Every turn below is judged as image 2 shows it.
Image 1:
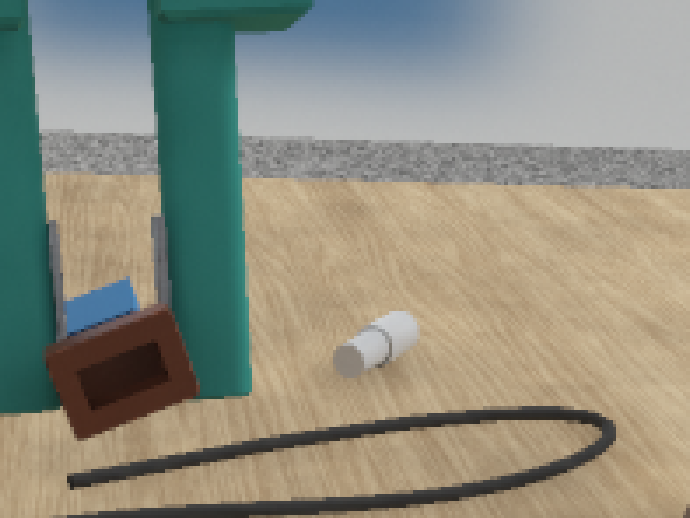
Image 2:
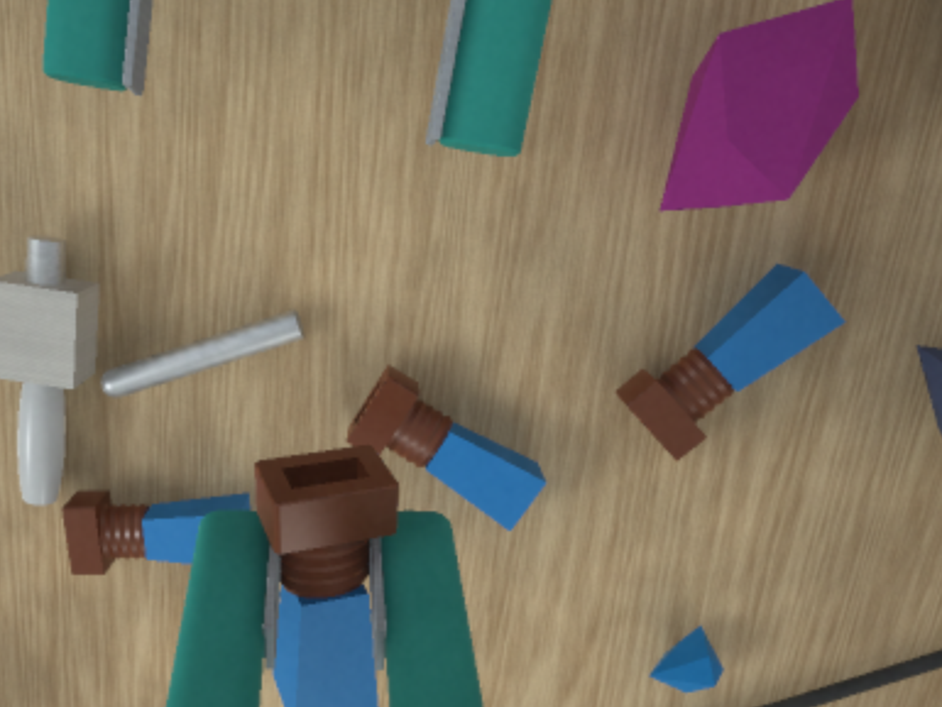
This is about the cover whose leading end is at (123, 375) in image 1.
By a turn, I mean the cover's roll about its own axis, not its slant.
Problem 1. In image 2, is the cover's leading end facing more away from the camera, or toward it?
toward

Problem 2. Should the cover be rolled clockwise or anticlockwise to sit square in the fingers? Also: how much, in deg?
17° clockwise

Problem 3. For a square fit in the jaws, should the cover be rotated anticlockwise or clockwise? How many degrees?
17° clockwise
